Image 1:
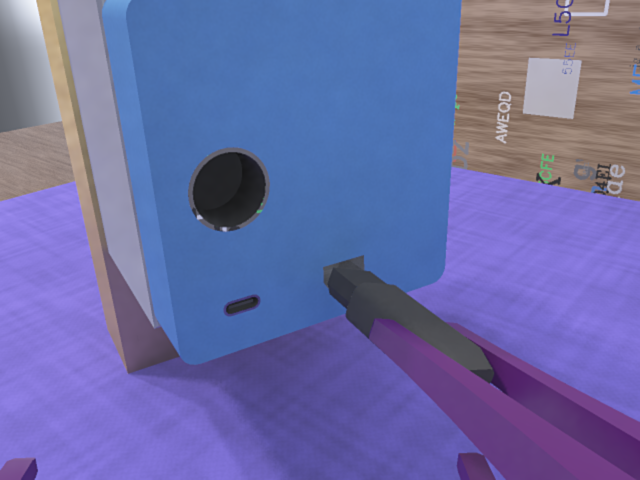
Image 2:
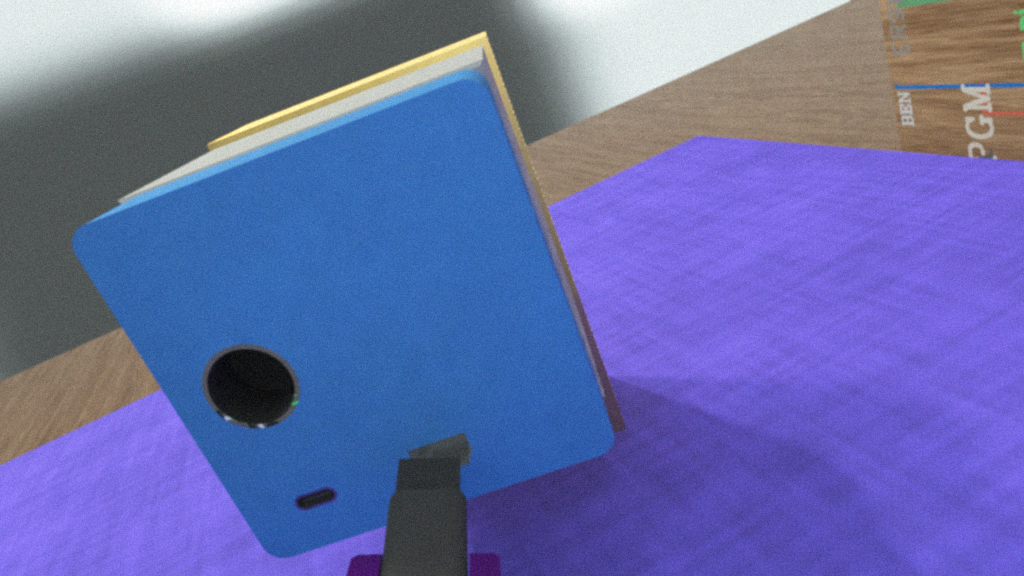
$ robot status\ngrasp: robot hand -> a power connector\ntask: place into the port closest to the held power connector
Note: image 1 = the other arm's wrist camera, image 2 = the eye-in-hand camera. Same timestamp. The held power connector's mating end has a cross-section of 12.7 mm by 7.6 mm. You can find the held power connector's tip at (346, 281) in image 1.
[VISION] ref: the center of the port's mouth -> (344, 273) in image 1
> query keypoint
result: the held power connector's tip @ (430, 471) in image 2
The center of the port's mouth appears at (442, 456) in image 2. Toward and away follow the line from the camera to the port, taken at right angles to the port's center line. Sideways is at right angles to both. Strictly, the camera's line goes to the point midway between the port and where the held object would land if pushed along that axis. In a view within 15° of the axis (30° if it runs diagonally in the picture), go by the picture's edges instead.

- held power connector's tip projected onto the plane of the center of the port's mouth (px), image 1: (336, 274)
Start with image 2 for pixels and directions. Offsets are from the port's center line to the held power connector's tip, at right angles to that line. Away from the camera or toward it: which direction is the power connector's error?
Away from the camera.
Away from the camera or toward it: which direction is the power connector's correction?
Toward the camera.
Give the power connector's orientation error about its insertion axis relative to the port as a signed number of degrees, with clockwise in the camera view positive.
21.4°
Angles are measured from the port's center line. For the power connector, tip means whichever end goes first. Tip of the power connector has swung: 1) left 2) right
1
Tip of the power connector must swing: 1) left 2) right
2
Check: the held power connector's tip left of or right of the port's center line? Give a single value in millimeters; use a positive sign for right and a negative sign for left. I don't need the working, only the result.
-2
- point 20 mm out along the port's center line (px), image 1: (388, 305)
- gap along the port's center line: 5 mm
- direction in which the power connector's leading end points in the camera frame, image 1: [-0.51, -0.39, 0.76]
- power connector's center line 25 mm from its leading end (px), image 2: (425, 563)
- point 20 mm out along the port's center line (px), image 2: (437, 517)
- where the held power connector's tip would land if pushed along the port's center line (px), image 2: (431, 457)
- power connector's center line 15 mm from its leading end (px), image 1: (380, 309)
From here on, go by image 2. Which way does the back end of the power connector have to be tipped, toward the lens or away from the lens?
Toward the lens
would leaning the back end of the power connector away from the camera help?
no
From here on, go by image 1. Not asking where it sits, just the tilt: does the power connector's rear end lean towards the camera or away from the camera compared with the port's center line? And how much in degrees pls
away, 3.1°
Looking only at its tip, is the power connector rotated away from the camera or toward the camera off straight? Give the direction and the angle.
Toward the camera, 3.1°
